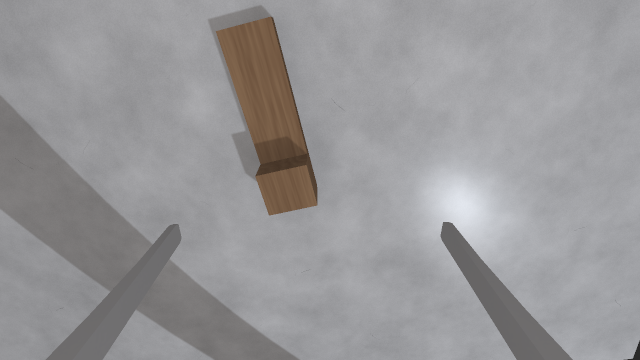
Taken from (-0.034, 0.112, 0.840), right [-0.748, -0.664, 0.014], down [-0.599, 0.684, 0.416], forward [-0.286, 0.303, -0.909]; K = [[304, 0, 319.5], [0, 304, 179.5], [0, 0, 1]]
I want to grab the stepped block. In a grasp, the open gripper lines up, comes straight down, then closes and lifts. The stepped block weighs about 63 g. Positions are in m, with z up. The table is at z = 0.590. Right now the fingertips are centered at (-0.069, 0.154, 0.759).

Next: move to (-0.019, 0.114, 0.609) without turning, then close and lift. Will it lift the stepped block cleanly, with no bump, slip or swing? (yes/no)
no

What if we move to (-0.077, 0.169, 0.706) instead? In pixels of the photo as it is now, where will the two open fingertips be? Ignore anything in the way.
(219, 199) and (387, 198)

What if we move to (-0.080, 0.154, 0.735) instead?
(229, 212) and (437, 211)

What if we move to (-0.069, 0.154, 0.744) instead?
(196, 208) and (425, 206)

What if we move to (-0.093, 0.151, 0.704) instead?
(269, 191) and (435, 190)

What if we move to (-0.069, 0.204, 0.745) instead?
(128, 290) and (332, 288)

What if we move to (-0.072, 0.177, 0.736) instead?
(179, 240) and (381, 238)

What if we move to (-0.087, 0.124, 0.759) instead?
(282, 201) and (554, 199)

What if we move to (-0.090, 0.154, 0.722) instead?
(255, 210) and (440, 208)
